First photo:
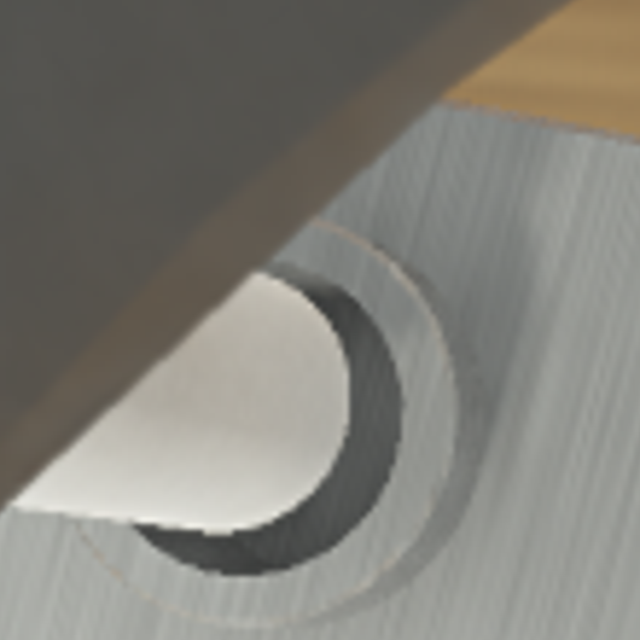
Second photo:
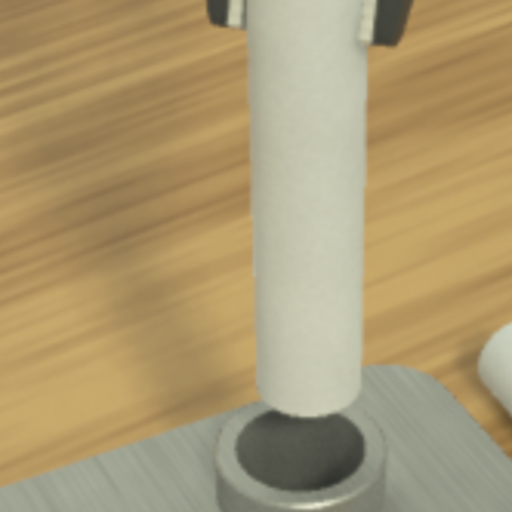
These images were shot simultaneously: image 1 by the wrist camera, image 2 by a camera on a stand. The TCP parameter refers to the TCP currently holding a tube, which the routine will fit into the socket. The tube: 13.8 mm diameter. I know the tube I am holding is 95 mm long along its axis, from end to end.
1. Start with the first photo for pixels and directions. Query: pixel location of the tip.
[220, 400]
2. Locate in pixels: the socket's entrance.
[245, 417]
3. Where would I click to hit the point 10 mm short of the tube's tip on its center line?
[163, 386]
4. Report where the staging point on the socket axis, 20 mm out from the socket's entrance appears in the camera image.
[132, 390]
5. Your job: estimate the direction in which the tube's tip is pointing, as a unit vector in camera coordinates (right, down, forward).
[0.45, 0.01, 0.89]
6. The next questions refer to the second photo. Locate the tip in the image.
[308, 382]
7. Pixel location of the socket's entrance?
[300, 447]
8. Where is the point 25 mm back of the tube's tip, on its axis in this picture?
[308, 228]
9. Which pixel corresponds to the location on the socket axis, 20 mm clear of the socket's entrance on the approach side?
[299, 331]
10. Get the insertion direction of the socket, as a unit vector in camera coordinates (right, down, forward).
[0.01, 0.72, 0.70]
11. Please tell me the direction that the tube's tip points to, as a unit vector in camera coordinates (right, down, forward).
[0.01, 0.72, 0.70]
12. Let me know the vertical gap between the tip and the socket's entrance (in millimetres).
10.4
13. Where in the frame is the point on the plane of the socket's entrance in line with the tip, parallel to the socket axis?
[309, 441]
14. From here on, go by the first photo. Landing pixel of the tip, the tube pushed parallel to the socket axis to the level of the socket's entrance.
[275, 414]
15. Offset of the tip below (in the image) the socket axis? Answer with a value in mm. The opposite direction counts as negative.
-0.6
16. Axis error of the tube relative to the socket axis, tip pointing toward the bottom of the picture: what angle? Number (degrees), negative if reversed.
0
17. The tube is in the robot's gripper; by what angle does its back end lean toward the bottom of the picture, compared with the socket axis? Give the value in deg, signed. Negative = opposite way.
0
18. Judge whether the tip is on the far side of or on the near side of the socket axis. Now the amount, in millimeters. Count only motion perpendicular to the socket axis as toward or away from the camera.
1.6 mm to the near side
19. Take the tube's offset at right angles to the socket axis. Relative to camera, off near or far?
Near
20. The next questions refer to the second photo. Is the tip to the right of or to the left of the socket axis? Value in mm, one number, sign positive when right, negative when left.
+1.2
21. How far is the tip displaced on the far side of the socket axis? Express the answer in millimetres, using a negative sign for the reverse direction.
+1.3
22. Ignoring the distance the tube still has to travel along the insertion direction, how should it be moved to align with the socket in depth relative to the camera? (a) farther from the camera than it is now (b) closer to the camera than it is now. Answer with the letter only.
b
